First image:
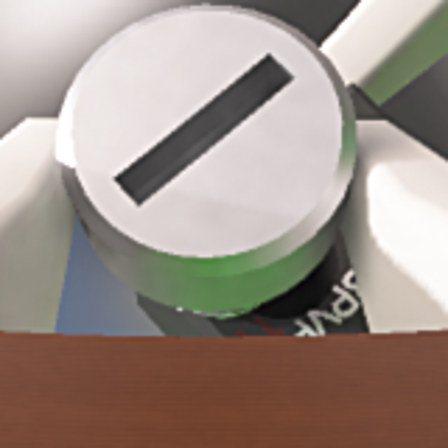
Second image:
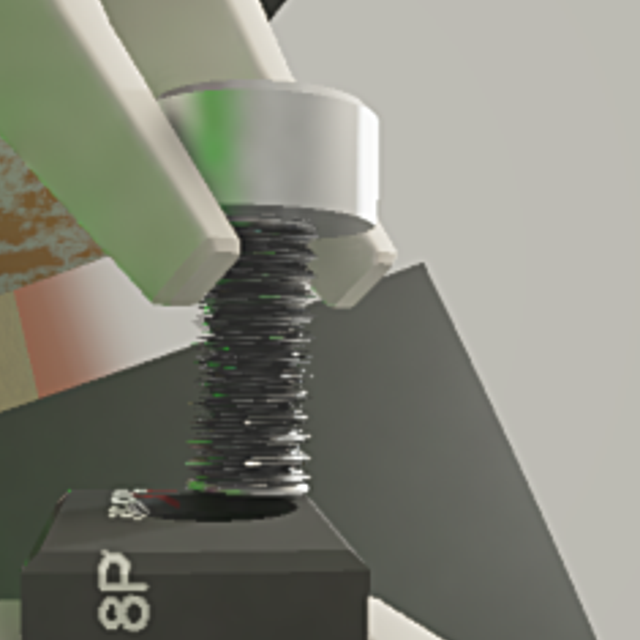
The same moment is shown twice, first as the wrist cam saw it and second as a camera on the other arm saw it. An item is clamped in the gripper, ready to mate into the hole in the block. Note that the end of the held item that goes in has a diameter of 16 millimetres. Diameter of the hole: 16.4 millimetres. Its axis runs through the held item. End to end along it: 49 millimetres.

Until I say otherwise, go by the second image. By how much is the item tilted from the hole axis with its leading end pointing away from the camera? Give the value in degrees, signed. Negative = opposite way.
-4
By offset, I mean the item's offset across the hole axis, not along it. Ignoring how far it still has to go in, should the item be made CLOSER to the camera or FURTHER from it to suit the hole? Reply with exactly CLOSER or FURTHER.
CLOSER
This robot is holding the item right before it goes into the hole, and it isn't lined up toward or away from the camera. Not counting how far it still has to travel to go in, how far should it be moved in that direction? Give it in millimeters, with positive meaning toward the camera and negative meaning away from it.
+7 mm
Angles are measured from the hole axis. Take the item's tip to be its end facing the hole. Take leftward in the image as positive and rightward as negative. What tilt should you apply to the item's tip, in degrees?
-2°
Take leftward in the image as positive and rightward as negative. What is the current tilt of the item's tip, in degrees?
2°
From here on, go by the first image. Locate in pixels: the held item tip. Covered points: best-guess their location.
(222, 265)
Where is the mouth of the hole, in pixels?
(281, 259)
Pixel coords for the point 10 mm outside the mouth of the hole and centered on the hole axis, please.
(288, 237)
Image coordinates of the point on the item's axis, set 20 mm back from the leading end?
(216, 220)
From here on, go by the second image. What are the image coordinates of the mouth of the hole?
(212, 506)
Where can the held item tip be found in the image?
(246, 491)
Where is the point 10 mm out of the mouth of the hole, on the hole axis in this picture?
(213, 423)
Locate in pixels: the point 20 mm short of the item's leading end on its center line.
(253, 333)
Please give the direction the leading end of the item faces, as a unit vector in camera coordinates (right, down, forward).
[-0.04, 0.99, -0.10]
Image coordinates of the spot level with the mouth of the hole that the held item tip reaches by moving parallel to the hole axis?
(246, 497)
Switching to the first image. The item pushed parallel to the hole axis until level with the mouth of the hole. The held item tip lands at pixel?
(221, 267)
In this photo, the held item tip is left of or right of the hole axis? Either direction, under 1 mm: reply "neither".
left
